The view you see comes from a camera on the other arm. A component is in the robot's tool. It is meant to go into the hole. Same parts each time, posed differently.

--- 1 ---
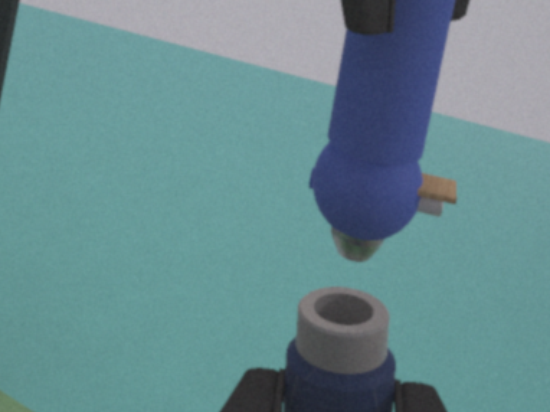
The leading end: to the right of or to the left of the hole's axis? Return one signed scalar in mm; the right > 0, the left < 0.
1.1

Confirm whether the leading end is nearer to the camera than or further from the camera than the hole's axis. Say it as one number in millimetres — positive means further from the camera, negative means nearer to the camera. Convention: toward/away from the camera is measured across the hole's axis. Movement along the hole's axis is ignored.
-0.8

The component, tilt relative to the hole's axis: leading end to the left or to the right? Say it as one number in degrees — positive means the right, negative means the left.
-7

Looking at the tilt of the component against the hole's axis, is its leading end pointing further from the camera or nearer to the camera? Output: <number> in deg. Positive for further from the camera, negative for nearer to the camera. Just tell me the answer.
4

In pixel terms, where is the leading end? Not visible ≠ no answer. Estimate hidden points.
(353,252)

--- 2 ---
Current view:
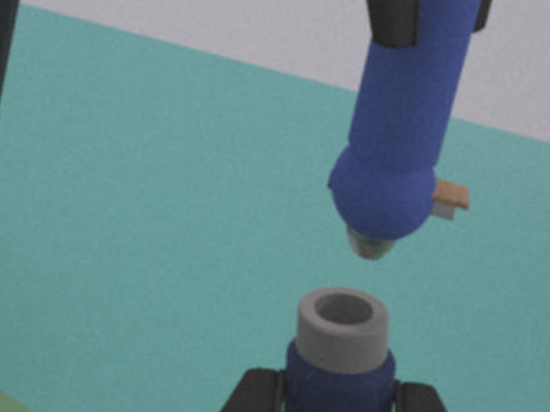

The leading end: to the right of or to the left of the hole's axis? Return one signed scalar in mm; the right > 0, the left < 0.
3.3

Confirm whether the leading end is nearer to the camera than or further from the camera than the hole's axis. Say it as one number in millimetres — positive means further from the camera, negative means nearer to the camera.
5.3

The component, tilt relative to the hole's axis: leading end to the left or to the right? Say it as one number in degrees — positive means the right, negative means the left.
-9

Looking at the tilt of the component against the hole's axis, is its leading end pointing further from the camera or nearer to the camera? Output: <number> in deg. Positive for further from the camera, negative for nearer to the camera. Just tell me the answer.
5

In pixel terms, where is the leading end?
(367,250)

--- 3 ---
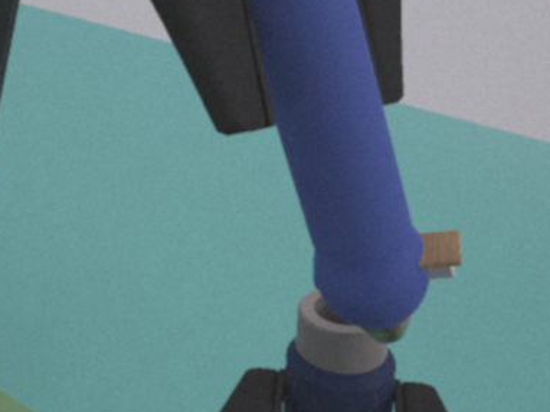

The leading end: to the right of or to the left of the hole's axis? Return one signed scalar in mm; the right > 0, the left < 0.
7.2

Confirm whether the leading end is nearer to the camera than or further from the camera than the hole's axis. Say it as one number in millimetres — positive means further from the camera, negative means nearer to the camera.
-6.4

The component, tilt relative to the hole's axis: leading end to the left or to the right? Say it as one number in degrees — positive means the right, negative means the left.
16

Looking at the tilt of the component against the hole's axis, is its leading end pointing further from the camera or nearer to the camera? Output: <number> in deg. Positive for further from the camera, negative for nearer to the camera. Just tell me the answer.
15

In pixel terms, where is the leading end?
(388,329)

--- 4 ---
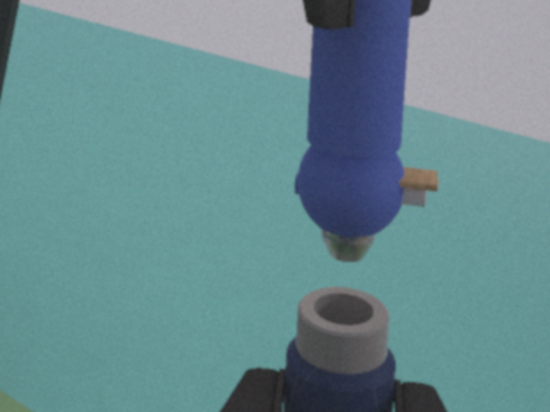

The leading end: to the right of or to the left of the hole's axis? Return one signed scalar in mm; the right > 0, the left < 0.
0.0

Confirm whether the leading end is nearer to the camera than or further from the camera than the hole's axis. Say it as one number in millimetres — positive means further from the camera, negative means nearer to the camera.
0.0

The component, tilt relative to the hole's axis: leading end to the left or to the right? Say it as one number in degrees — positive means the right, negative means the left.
0

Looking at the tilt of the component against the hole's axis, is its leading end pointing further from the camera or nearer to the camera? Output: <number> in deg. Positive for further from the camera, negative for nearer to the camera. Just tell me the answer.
0

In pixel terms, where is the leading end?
(346,254)

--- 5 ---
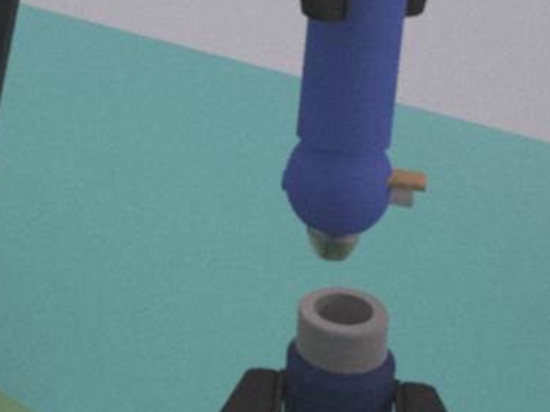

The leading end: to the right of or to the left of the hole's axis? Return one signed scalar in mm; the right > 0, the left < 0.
-2.5

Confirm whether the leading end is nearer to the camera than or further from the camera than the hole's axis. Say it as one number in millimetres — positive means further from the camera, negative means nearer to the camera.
-1.5

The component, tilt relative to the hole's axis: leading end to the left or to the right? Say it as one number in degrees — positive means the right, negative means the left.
-2

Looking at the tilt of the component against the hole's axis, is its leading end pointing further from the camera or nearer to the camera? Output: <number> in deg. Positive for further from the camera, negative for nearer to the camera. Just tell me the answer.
-2

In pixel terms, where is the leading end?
(331,253)

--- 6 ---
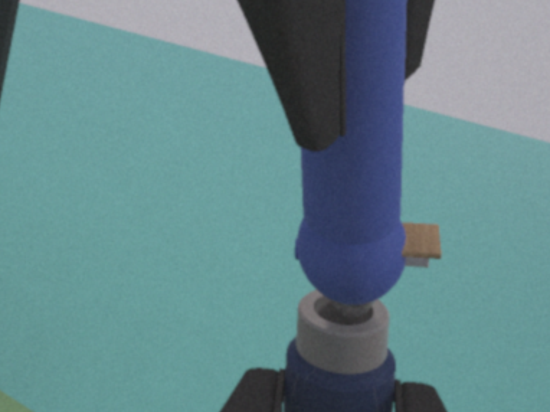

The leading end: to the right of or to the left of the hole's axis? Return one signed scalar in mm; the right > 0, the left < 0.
1.3

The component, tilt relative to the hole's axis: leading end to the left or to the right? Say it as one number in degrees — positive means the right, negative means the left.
3

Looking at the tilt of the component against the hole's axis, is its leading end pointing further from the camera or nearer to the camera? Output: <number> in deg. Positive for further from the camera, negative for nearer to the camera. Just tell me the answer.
17

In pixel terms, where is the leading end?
(352,303)

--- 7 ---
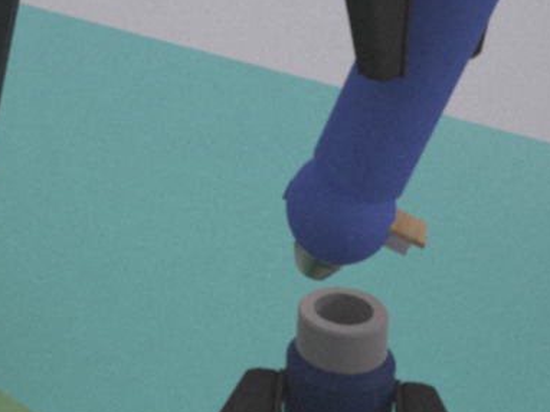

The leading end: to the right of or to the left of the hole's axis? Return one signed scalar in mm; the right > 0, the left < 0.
-5.5

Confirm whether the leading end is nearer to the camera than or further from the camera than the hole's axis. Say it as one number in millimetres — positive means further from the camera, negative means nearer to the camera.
-1.4

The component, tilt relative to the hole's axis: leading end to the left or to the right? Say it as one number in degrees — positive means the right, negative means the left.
-20

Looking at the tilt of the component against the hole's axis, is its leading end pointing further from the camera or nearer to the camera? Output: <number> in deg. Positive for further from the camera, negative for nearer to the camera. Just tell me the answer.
7

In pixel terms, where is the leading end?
(311,268)
